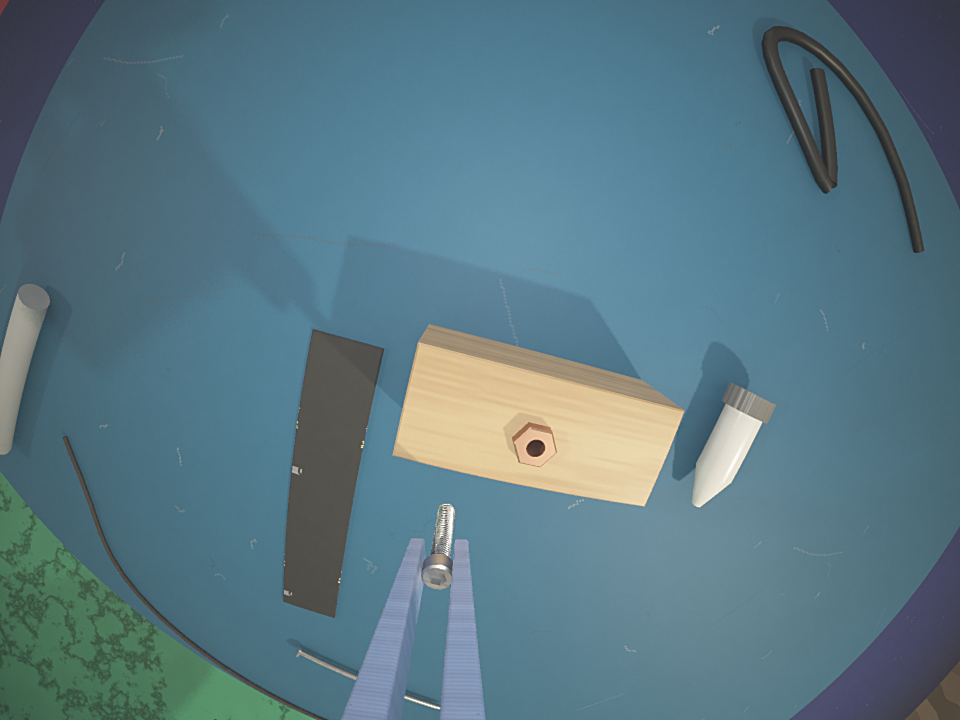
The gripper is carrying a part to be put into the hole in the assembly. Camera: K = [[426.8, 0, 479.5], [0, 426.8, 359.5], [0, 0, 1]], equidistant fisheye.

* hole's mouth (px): x=535, y=448
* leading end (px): x=446, y=510
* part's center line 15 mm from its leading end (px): x=441, y=547
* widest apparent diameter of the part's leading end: 16 px
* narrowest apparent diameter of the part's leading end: 14 px
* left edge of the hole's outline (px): x=526, y=449
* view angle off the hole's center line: 26 degrees
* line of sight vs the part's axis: 32 degrees
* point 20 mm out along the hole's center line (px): x=551, y=492
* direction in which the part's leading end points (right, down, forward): [0.00, -0.20, 0.98]
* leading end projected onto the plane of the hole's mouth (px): x=447, y=503
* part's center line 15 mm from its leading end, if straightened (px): x=443, y=549
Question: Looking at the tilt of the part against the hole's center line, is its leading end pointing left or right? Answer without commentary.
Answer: right
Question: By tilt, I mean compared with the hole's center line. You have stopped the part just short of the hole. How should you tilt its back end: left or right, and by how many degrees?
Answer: Right, 2°
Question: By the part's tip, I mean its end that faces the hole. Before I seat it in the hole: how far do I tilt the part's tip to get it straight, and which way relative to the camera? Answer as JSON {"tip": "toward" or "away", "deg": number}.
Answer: {"tip": "toward", "deg": 2}
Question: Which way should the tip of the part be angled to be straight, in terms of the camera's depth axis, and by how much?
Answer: Toward the camera, 2°
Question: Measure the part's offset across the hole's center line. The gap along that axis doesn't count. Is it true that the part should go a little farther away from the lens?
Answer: No
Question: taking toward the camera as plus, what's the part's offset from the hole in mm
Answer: -12 mm
